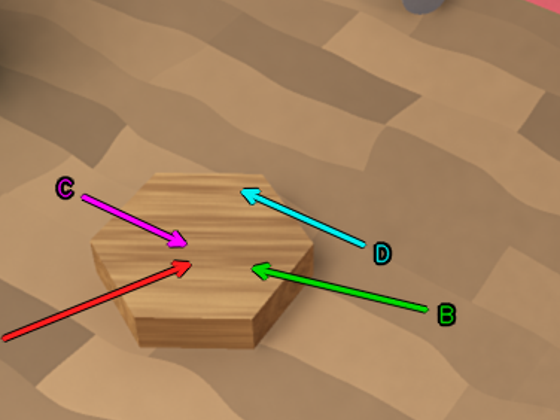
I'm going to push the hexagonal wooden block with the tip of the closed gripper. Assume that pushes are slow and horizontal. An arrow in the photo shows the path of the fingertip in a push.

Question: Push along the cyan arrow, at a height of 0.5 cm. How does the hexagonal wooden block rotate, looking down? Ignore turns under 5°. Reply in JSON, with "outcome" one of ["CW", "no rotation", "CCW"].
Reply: {"outcome": "CCW"}
